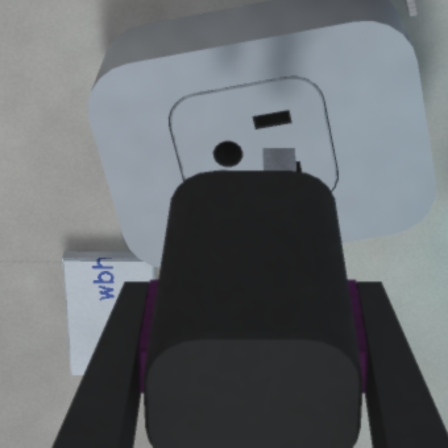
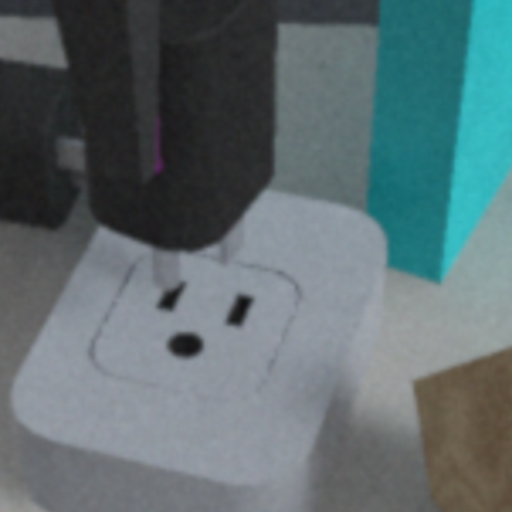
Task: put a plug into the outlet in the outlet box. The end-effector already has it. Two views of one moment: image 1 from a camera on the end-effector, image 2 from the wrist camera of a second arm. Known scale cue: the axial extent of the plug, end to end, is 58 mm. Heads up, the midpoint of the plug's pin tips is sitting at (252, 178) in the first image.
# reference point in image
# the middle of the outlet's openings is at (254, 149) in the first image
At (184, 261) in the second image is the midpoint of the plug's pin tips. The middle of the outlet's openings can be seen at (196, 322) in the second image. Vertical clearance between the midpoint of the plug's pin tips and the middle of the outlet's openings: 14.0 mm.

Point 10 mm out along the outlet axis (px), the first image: (254, 174)
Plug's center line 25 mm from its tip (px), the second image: (181, 147)
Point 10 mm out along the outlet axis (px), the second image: (195, 281)
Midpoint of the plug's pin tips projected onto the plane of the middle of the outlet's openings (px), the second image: (186, 319)
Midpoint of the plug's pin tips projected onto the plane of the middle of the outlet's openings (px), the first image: (252, 142)
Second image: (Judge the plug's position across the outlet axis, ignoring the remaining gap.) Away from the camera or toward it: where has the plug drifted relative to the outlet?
Away from it
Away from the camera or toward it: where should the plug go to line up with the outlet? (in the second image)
Toward it
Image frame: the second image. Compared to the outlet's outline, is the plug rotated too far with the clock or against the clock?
with
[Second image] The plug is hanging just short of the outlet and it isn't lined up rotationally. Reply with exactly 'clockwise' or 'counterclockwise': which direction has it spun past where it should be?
clockwise
